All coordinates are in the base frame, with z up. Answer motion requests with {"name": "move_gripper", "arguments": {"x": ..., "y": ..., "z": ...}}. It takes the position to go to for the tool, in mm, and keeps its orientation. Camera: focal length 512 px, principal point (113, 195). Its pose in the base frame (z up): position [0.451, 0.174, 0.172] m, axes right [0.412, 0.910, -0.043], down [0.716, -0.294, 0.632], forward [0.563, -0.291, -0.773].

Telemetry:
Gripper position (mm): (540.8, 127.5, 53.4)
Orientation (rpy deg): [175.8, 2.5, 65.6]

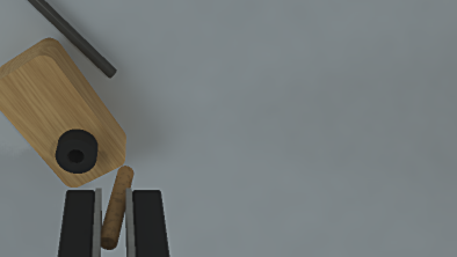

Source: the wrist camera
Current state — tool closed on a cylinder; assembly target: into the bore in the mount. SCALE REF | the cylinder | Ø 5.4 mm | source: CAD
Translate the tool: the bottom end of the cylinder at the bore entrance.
{"name": "move_gripper", "arguments": {"x": 537.7, "y": 108.9, "z": 38.7}}

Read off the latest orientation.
[175.8, 2.5, 65.6]

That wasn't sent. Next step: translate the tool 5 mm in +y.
{"name": "move_gripper", "arguments": {"x": 540.8, "y": 132.5, "z": 53.4}}
